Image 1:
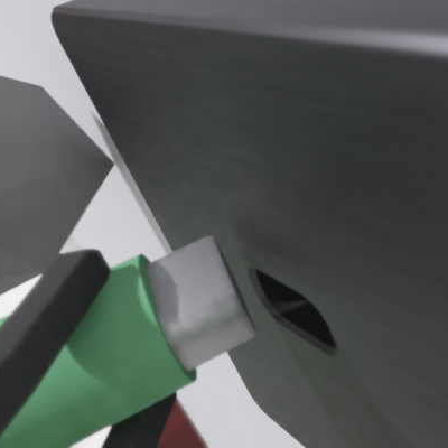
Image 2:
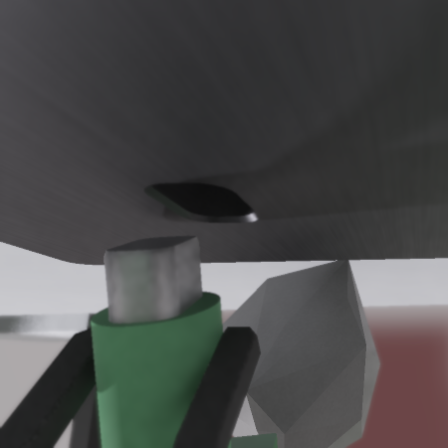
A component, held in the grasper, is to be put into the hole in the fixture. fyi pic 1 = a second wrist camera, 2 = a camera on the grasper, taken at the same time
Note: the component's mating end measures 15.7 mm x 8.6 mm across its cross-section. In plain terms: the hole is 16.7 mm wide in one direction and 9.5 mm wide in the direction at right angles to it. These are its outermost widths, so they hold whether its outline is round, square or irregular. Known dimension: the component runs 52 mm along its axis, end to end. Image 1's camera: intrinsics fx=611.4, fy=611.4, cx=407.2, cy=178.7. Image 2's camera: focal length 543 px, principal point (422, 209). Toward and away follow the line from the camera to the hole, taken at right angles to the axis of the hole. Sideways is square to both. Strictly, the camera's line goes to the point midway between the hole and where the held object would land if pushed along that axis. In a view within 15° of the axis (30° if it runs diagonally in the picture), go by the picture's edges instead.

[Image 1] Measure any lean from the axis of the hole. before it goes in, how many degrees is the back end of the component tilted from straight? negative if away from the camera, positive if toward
-17°
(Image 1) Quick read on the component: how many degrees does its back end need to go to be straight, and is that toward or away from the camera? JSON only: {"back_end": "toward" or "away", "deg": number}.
{"back_end": "toward", "deg": 17}
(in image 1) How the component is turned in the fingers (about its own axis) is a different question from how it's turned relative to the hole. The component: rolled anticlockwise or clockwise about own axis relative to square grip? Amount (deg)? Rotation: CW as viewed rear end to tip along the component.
Clockwise, 8°
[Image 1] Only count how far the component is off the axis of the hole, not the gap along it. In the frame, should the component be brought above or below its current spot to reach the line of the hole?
Below
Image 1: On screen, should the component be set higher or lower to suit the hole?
lower
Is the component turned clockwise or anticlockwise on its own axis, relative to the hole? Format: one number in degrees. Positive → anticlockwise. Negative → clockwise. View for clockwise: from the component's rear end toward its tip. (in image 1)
-7
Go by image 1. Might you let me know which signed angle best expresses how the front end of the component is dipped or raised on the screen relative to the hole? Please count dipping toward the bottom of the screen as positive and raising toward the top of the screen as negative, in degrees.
+11°
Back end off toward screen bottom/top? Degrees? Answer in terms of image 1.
Toward screen top, 11°
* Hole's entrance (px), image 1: (290, 310)
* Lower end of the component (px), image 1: (234, 282)
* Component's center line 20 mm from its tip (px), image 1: (76, 360)
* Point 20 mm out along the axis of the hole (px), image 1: (160, 417)
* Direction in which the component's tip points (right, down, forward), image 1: [0.87, -0.42, 0.26]
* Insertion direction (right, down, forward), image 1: [0.66, -0.51, 0.55]
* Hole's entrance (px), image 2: (206, 205)
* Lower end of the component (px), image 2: (154, 242)
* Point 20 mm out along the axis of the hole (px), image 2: (191, 361)
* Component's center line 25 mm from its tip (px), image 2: (168, 422)
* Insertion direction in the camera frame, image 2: [-0.02, -0.96, 0.28]
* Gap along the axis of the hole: 4.4 mm
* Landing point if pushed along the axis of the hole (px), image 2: (158, 211)
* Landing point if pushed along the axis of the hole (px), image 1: (261, 262)
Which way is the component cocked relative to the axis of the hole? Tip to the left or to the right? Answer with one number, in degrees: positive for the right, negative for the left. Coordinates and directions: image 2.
-10
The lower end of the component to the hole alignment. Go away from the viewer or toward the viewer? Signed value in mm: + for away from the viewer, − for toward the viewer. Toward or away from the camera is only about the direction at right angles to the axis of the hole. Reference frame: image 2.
-5.3
